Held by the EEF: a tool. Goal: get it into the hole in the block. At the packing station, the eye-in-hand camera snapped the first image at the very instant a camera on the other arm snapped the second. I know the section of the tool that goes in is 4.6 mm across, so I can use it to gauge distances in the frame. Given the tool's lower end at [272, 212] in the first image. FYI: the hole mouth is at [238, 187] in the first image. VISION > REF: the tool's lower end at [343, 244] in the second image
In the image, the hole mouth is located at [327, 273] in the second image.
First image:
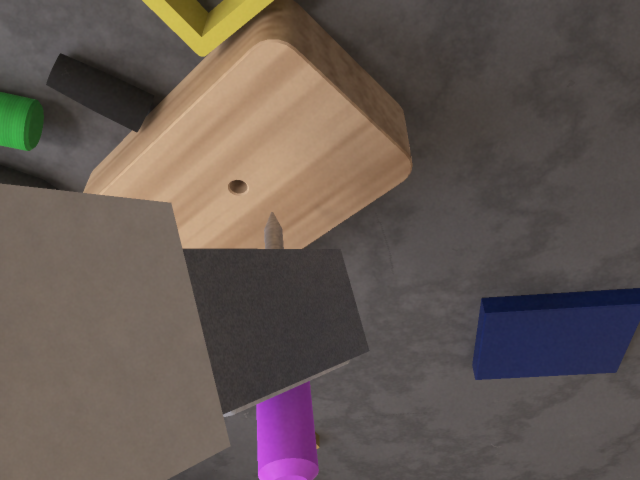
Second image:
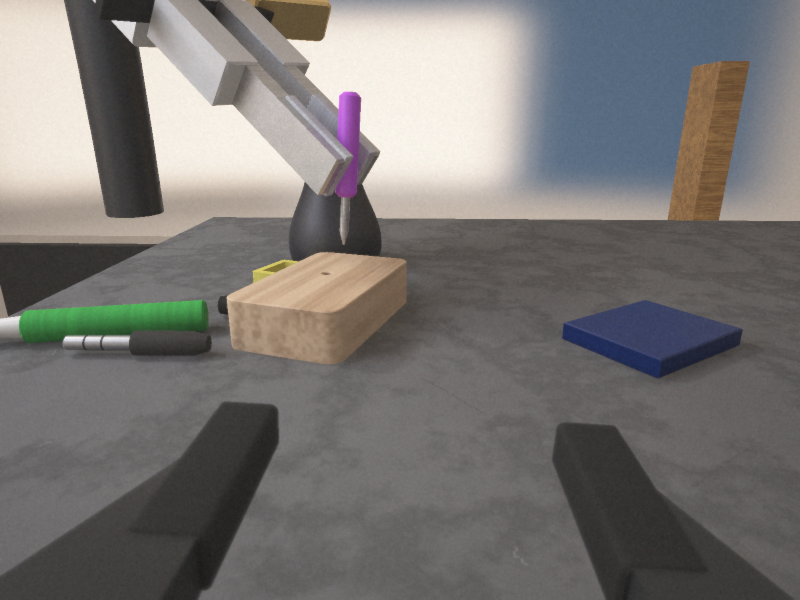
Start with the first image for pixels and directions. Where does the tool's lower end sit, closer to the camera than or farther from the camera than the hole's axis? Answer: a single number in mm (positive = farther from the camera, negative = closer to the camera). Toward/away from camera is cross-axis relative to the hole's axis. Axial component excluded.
-4.3

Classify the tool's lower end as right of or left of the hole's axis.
Right

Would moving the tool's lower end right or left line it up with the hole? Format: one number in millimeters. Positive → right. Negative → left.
-9.7

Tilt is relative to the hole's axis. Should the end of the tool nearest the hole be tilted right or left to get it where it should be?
right

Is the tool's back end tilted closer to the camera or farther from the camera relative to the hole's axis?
Closer
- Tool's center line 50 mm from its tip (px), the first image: [282, 374]
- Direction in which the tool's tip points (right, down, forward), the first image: [-0.10, -0.67, 0.73]
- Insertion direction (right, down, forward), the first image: [0.00, -0.71, 0.70]
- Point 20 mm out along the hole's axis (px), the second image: [325, 233]
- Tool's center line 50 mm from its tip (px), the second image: [348, 142]
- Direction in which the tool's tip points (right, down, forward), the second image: [-0.07, 0.97, 0.24]
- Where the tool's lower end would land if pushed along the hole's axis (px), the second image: [344, 269]
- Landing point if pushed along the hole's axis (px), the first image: [274, 180]
